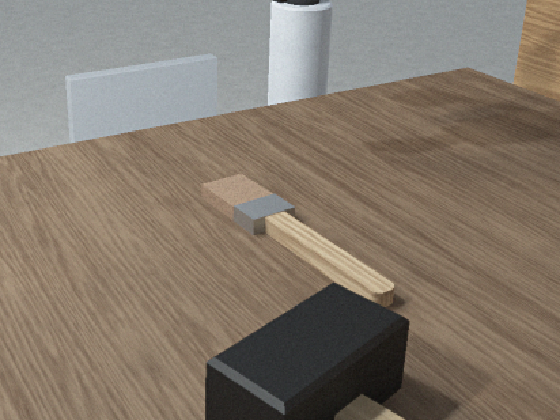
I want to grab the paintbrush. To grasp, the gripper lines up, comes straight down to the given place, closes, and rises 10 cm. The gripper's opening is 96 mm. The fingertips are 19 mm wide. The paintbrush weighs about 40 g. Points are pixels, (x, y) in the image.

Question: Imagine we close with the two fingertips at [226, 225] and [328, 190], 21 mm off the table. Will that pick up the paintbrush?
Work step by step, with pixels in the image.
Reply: Way in: clear.
Between the pads: nothing. They close 8 mm short of it.
Answer: No.
